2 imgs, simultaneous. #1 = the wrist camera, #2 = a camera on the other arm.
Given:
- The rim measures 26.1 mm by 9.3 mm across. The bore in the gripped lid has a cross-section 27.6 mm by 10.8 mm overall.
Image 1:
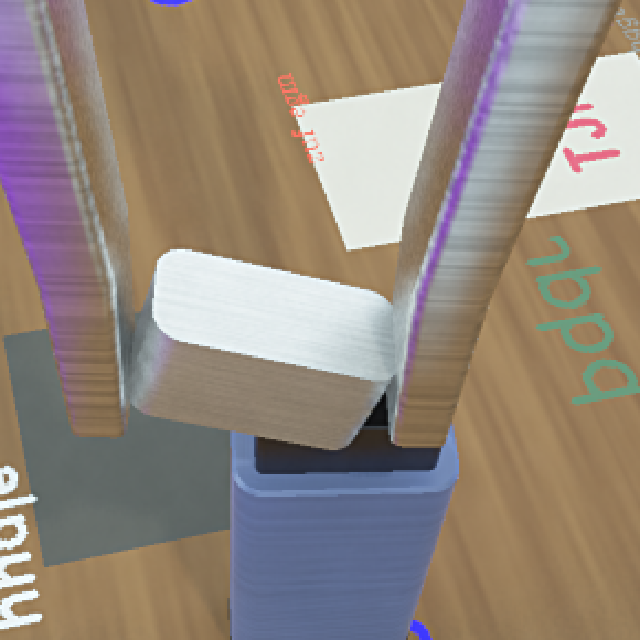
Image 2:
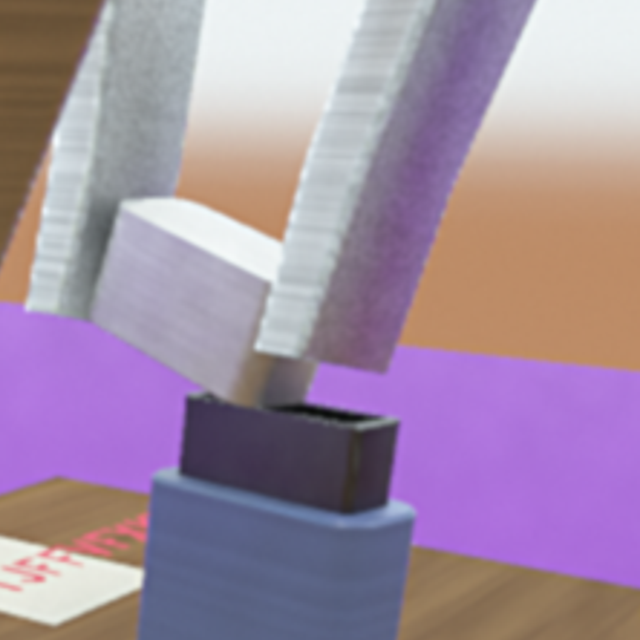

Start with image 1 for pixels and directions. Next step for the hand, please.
Swing the gripped lid's rear end 16 degrees left, pivoting on its bottom. Twist it 4 degrees counterclockwise, as seen from its rear end. Shift the gripped lid 14.6 mm right and 2.7 mm away from the camera. Then push it straight on.
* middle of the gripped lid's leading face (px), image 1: [242, 390]
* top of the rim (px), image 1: [351, 401]
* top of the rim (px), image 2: [288, 406]
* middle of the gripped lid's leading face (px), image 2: [192, 356]
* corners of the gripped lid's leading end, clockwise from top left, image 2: [75, 314], [150, 308], [318, 402], [241, 412]
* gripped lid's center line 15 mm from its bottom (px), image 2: [229, 247]
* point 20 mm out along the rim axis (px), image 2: [308, 243]
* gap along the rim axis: 4.3 mm
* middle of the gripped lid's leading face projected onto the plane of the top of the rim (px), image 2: [189, 388]
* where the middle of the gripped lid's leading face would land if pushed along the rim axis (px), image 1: [242, 408]

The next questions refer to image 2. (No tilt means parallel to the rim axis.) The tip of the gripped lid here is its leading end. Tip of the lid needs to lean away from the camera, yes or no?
No
